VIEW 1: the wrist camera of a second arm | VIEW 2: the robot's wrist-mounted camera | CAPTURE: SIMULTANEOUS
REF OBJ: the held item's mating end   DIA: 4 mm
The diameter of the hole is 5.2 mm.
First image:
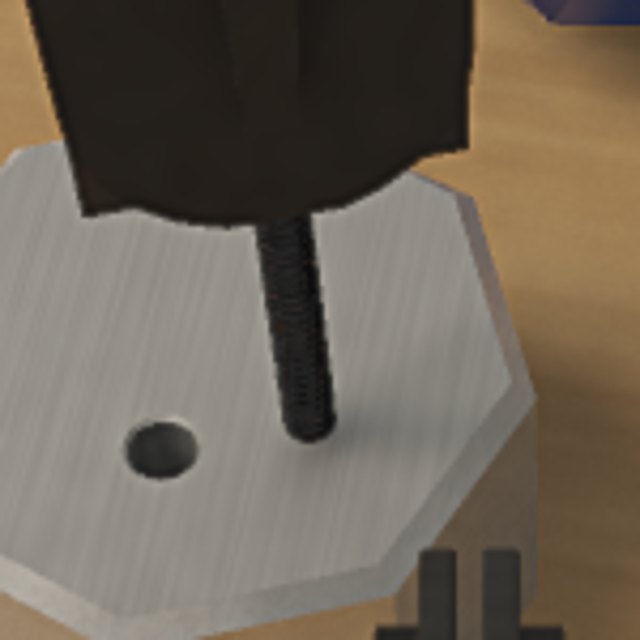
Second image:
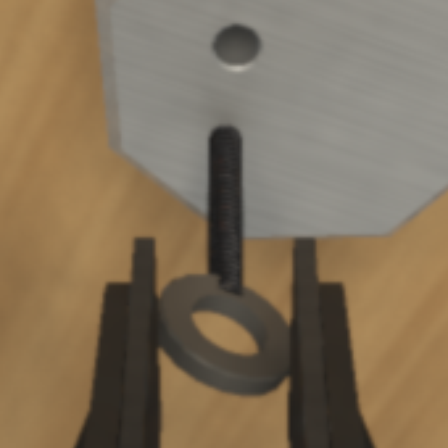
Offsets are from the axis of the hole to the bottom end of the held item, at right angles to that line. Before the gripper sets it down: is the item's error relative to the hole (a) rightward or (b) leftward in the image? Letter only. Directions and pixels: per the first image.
a
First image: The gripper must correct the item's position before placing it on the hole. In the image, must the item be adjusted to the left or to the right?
To the left
